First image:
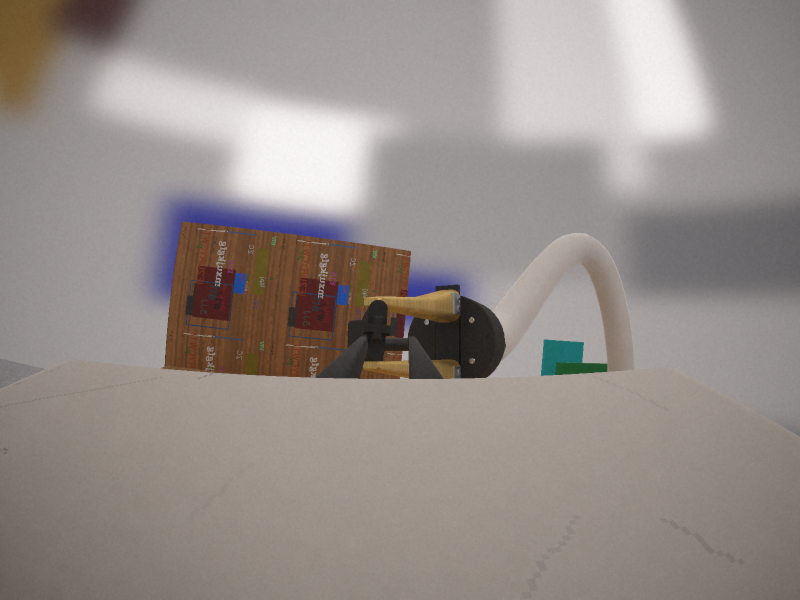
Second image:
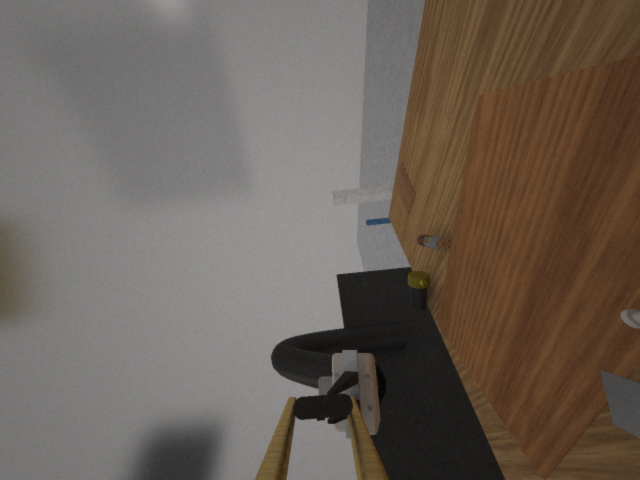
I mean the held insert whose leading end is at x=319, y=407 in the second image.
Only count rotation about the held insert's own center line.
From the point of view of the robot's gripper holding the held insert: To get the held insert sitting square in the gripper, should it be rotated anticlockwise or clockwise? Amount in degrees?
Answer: Clockwise, 4.1 deg
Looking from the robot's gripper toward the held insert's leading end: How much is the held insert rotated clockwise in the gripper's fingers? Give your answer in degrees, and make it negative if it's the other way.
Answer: -4.1
